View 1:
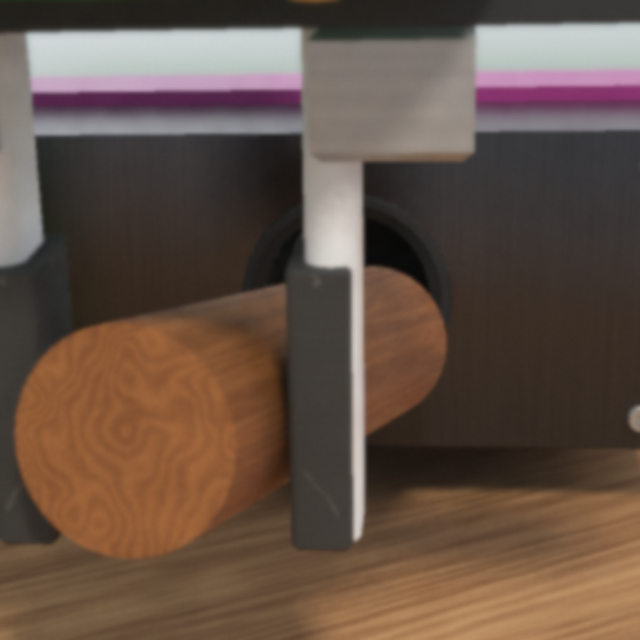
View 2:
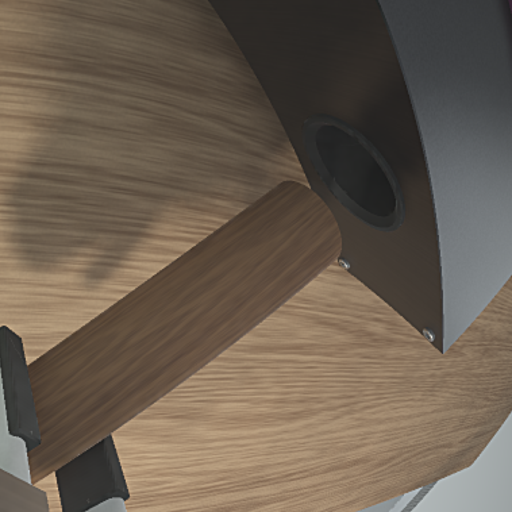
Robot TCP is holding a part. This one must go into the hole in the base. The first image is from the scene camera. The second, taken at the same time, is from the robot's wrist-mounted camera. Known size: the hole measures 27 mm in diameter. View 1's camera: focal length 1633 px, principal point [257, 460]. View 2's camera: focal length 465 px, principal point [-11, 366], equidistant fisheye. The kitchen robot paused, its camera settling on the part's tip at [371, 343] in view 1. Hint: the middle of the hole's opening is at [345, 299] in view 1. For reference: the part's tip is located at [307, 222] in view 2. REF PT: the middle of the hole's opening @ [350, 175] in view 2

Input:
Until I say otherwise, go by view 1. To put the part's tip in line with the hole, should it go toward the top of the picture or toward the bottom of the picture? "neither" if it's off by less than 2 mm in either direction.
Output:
up
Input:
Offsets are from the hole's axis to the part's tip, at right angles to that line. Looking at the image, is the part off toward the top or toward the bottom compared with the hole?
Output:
It's off toward the bottom of the image.
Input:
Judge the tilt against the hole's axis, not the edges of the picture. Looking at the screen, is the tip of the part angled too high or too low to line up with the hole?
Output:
Too low
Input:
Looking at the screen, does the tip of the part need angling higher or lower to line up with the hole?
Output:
Higher
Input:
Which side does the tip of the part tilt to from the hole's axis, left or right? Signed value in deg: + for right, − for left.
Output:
12
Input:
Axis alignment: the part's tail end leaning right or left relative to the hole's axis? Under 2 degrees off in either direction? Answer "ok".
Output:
left
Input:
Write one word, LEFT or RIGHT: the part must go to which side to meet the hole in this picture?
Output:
LEFT
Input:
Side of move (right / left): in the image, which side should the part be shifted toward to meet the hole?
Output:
Left
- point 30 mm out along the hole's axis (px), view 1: [332, 343]
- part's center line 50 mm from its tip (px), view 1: [271, 383]
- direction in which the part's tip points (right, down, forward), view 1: [0.31, -0.17, 0.93]
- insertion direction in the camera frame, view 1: [0.11, -0.30, 0.95]
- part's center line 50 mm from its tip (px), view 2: [157, 336]
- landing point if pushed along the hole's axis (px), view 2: [345, 185]
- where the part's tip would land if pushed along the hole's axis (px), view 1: [376, 320]
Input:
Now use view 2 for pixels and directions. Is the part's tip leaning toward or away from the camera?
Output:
It's leaning away from the camera.
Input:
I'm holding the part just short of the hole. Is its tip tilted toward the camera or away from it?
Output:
Away from the camera.
